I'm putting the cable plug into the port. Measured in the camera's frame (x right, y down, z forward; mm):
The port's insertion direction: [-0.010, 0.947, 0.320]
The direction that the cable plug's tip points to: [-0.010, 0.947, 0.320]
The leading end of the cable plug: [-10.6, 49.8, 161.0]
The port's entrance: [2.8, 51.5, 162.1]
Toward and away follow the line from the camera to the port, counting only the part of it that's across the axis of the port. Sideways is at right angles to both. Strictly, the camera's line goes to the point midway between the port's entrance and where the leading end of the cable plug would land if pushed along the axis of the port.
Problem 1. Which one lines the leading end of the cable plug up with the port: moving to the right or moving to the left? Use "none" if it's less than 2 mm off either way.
right
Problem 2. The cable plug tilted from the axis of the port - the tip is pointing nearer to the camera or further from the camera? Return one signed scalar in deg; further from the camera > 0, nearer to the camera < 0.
0
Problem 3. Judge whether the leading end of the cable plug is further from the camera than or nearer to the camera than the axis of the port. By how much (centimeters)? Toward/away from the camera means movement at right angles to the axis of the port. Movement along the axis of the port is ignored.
nearer, 0.02 cm
